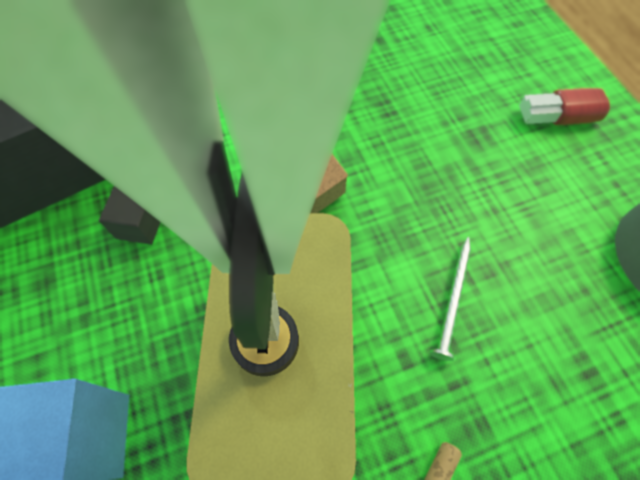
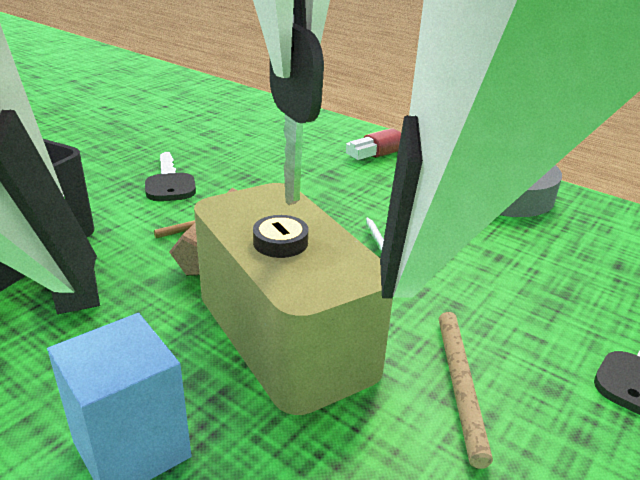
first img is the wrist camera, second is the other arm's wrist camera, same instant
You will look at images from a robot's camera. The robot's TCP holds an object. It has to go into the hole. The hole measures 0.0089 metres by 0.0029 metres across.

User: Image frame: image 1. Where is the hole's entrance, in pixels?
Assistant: (263, 337)

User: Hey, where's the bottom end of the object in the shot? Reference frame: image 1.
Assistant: (274, 327)

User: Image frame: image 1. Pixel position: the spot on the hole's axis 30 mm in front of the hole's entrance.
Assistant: (247, 303)

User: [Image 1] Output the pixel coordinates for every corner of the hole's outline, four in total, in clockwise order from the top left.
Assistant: (259, 320), (269, 321), (267, 353), (256, 353)

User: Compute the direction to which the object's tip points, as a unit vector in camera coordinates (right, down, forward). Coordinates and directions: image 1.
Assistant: [-0.03, 0.43, 0.90]

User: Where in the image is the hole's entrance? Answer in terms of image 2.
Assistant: (280, 228)

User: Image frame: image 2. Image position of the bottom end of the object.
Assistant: (290, 203)

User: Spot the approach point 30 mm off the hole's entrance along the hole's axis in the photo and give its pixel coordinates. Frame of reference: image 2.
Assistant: (281, 145)

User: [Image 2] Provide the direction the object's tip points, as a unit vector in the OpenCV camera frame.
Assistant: [-0.06, 0.84, 0.54]

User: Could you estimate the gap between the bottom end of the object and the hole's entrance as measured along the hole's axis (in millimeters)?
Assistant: 8.6 mm

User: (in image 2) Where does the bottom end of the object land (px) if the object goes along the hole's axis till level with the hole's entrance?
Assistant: (289, 225)

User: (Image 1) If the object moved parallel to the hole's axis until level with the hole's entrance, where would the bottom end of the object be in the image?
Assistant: (277, 335)

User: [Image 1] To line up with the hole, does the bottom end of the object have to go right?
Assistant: No

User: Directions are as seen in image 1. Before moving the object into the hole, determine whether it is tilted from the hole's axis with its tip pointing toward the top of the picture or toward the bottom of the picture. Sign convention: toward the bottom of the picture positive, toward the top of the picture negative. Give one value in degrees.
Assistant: -0.5

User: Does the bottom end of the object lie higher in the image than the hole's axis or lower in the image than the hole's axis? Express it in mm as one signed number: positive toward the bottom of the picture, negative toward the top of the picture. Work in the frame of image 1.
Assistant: -0.5
